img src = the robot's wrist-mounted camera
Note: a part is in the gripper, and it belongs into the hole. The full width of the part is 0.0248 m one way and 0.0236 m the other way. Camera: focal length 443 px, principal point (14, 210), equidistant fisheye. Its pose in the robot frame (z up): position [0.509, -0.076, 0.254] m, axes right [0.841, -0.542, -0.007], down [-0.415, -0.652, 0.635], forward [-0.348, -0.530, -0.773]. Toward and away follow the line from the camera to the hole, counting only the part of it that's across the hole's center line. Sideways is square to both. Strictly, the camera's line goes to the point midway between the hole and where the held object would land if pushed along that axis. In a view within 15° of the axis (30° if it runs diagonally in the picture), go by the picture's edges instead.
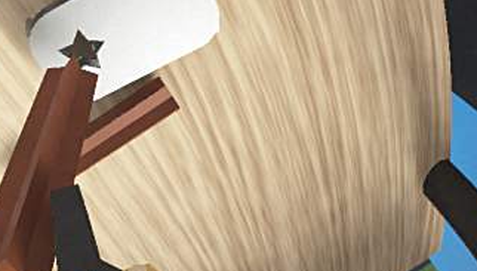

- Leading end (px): (72, 78)
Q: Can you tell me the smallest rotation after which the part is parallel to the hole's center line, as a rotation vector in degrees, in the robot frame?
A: [0, 17, 0]
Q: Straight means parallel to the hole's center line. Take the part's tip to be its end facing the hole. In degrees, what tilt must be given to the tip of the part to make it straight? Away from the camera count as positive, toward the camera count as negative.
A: +4°
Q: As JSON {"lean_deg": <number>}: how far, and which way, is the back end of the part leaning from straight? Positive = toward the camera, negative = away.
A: {"lean_deg": -4}
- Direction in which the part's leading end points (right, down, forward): [0.26, -0.73, 0.63]
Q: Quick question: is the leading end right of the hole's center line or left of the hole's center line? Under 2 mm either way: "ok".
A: Left
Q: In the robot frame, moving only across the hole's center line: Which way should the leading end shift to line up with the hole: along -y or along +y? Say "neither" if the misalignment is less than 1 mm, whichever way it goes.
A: -y
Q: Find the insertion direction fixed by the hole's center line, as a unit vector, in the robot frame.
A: [0.00, 0.00, -1.00]
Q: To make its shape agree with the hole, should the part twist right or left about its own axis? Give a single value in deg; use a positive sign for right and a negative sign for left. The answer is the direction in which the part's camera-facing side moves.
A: -13
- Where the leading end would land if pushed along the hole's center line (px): (66, 58)
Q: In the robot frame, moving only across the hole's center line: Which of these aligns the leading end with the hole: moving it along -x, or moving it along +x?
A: +x
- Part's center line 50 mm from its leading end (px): (52, 143)
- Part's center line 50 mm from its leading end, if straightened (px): (86, 128)
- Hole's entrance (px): (82, 52)
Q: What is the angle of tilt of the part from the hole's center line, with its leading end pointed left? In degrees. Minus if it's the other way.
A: -17
